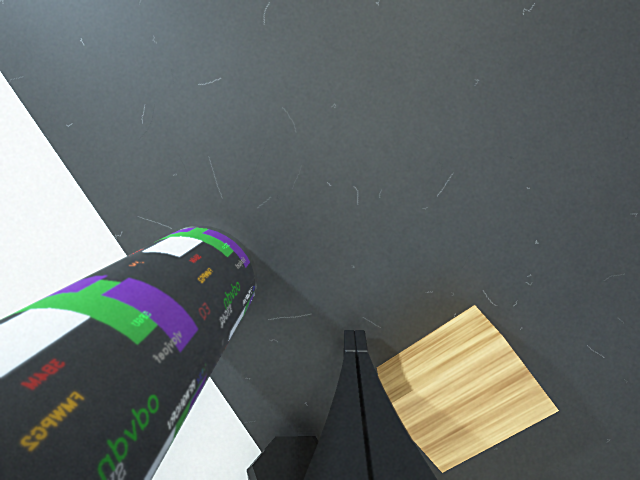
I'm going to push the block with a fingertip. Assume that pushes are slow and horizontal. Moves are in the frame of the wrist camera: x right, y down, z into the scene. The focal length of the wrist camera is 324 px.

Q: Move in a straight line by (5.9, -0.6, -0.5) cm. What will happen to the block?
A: It slides, and turns clockwise by about 20° (seen from above).

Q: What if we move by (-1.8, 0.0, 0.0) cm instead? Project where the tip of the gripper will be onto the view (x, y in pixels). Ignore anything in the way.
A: (318, 347)
